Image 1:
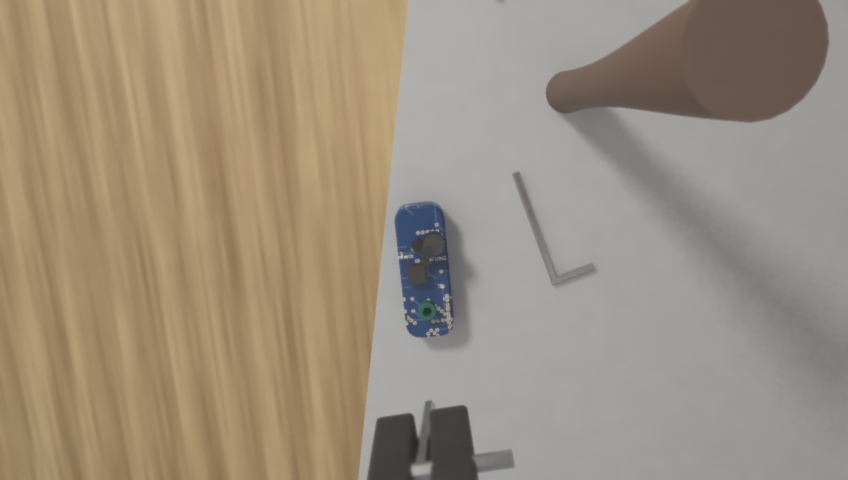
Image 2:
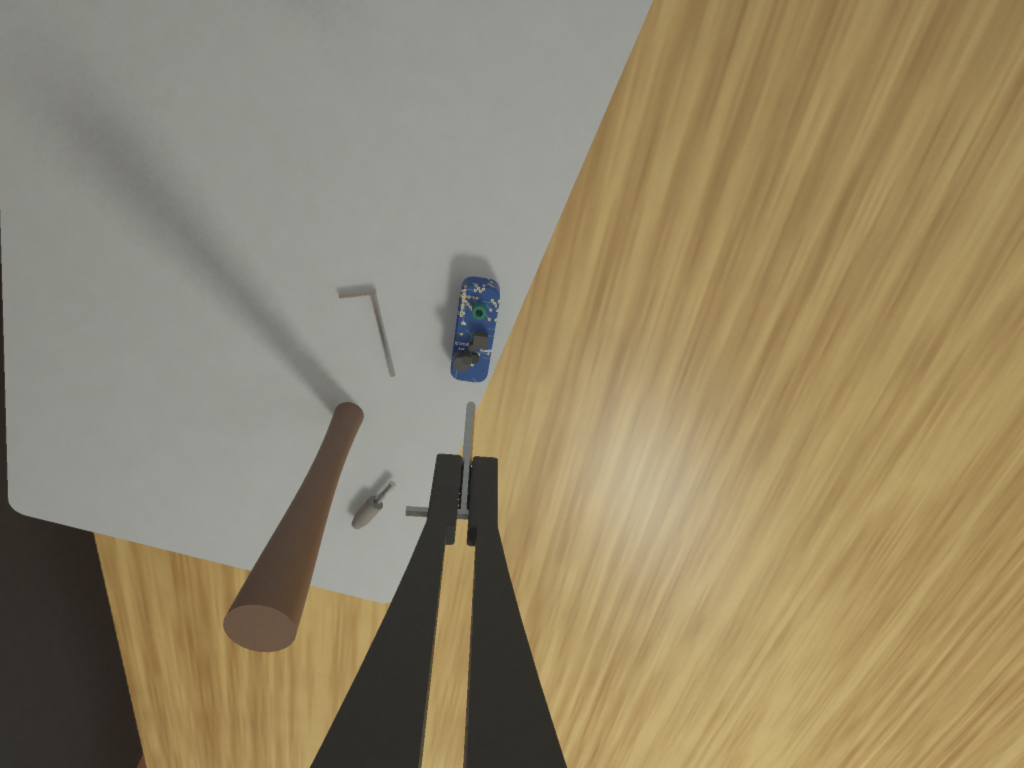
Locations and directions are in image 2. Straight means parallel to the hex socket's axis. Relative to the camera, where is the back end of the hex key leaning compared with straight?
Away from the camera
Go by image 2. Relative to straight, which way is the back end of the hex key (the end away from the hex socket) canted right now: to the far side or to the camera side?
Far side
